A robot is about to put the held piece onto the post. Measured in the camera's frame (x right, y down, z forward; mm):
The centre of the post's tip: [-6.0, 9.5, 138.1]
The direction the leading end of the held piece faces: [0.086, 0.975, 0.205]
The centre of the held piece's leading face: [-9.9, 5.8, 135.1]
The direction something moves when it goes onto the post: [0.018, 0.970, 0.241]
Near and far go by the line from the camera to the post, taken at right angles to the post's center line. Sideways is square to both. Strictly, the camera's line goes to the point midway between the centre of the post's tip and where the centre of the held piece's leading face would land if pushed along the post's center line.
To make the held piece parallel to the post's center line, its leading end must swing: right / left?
Left
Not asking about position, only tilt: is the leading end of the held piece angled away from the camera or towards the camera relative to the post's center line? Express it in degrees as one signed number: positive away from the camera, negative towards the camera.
-2
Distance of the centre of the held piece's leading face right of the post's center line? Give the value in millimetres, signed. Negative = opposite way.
-4.0
